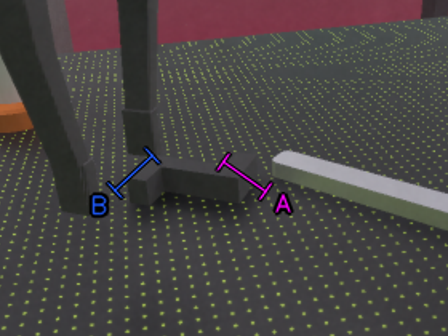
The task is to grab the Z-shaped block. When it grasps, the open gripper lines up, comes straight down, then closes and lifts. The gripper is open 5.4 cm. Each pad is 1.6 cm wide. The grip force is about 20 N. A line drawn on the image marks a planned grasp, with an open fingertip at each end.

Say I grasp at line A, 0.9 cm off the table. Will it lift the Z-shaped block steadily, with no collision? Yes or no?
Yes
